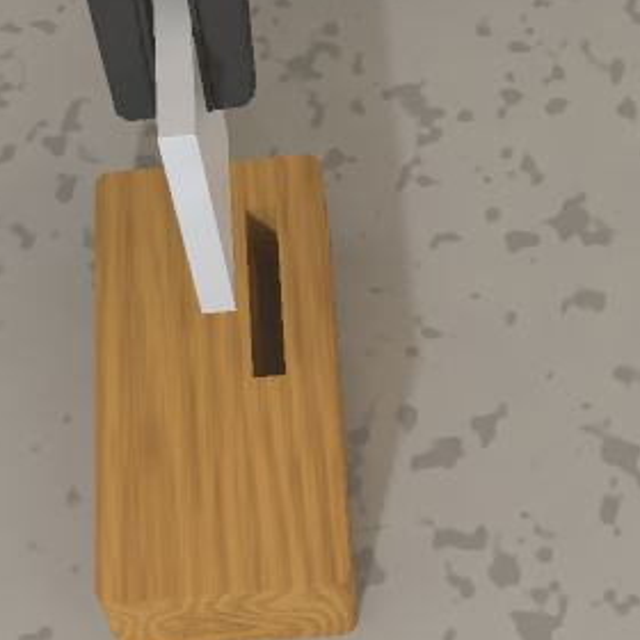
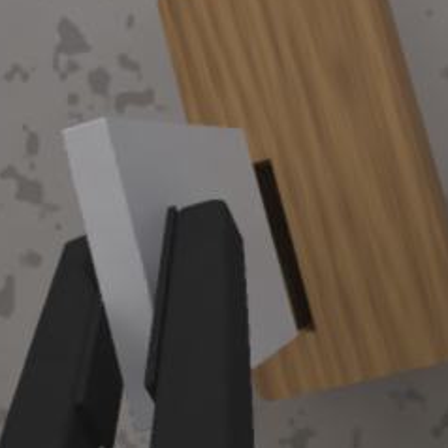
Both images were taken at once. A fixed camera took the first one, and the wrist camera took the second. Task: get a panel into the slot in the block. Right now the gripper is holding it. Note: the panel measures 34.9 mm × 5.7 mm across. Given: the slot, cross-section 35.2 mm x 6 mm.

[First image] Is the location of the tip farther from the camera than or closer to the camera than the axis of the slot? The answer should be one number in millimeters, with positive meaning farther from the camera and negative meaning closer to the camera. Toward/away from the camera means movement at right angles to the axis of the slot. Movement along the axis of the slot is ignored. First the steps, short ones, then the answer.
The first image: tip at [215, 222], slot at [264, 289]
The second image: tip at [254, 234], slot at [279, 247]
Let g be the gap along the axis, d the offset away from the first image's camera, and s the offset to the right in the first image
s ≈ -6.1 mm
In the first image it looks 13.1 mm out along the axis: 0.47 g + 0.88 d + 0.01 s = 13.1
In the second image it looks -3.4 mm across the axis (down is positive): 1.0 d + 0.06 s = -3.4
Solving: g = 33.7 mm, d = -3.0 mm
Final answer: -3.0

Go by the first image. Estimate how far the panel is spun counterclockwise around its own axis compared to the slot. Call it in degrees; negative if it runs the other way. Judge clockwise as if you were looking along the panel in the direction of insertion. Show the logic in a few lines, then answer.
Across its tip, its midline runs from [198, 223] to [231, 220]
Matched to the slot, that would run from [198, 223] to [231, 220]
So it's rolled about 0°
Final answer: 0
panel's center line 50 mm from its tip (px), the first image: [178, 61]
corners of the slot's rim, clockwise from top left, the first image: [244, 209], [276, 206], [285, 374], [252, 377]
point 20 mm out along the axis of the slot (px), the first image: [254, 237]
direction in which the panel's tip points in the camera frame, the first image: [0.06, 0.58, 0.82]
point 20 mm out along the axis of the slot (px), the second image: [251, 257]
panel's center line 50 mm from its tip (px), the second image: [139, 267]
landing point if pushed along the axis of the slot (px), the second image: [300, 221]
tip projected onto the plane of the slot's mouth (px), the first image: [235, 311]
